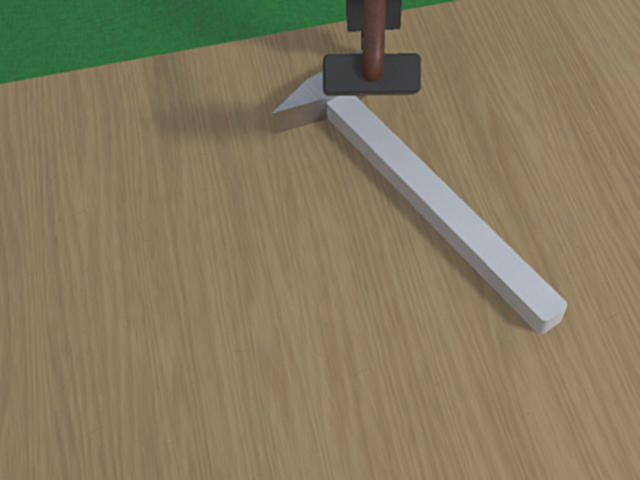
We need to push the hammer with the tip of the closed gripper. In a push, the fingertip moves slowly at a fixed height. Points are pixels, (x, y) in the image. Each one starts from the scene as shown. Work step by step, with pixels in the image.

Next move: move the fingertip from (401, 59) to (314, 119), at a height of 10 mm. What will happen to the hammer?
Center of mass: (346, 105)
Looking along the push, its line passes 6 mm right of the center of mass.
Pushing on the right turns it counterclockwise.
Answer: It slides, and turns counterclockwise by about 20° (seen from above).

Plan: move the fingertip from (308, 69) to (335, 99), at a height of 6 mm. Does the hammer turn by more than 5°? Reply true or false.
Center of mass: (346, 105)
The line of the push goes through the center of mass.
That leaves almost no lever to turn it.
Answer: false

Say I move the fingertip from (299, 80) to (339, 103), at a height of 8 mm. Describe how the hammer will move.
Center of mass: (346, 105)
Looking along the push, its line passes 2 mm left of the center of mass.
That leaves almost no lever to turn it.
Answer: It slides along with almost no turn.
